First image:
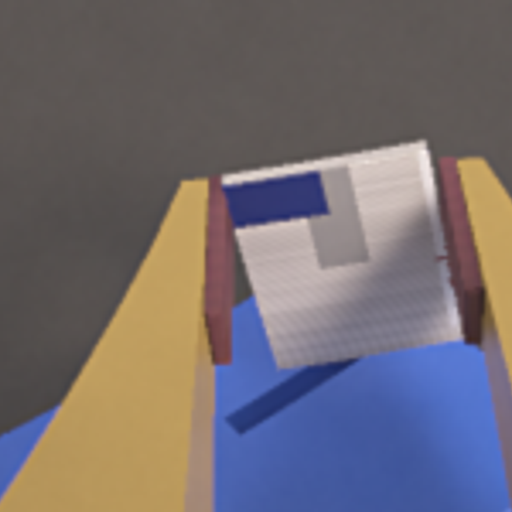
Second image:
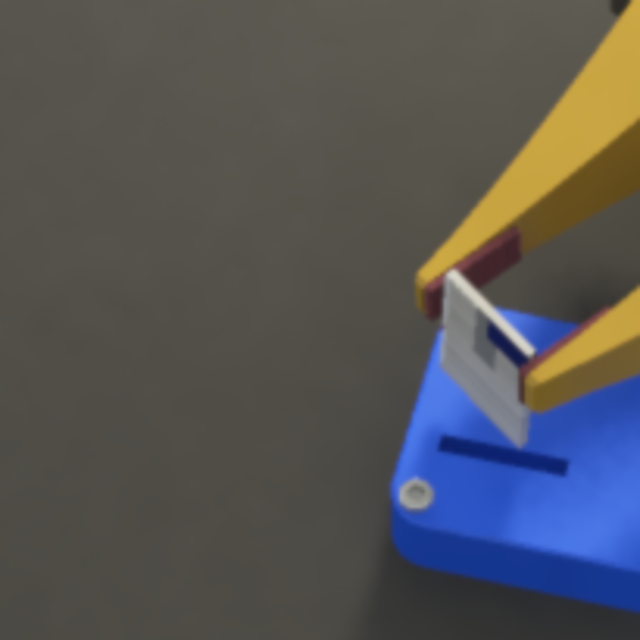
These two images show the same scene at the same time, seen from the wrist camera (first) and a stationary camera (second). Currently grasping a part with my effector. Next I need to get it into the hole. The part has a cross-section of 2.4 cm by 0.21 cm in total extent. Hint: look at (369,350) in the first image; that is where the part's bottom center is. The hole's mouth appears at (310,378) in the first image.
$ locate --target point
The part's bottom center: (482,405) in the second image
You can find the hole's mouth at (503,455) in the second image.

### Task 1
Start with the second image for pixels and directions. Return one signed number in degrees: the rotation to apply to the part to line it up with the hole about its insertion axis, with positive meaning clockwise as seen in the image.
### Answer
-36

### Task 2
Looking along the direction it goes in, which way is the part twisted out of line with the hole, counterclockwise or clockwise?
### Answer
It's twisted 36° clockwise out of line.

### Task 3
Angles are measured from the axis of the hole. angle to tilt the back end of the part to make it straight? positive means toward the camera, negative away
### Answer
-3°

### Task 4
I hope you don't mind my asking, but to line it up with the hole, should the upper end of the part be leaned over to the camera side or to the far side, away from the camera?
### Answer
Far side

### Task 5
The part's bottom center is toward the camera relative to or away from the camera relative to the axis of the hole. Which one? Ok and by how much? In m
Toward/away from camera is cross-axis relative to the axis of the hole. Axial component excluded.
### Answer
0.0074 m away

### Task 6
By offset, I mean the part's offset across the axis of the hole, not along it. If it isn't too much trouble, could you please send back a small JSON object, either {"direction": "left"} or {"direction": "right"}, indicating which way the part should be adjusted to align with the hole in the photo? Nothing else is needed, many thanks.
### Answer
{"direction": "right"}

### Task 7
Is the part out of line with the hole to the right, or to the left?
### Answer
left

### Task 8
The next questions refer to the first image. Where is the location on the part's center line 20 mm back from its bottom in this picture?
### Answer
(342,240)

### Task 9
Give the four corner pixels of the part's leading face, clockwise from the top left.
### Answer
(278,359), (460,329), (462,340), (278,370)

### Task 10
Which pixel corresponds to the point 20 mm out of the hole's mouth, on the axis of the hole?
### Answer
(290,272)

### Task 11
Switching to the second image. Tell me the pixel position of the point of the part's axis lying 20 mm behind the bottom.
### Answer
(487,347)

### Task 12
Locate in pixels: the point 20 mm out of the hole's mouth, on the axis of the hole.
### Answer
(505,394)

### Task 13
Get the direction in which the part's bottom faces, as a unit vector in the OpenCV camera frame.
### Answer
[-0.06, 0.70, 0.71]

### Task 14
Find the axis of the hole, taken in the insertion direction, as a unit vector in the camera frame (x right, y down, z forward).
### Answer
[-0.02, 0.74, 0.67]

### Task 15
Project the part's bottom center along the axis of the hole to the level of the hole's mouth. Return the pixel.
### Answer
(482,423)

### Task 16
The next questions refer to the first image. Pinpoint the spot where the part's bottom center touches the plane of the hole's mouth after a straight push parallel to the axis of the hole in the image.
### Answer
(374,380)

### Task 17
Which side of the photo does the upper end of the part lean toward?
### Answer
The left.

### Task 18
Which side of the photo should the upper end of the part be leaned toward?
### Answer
The right.
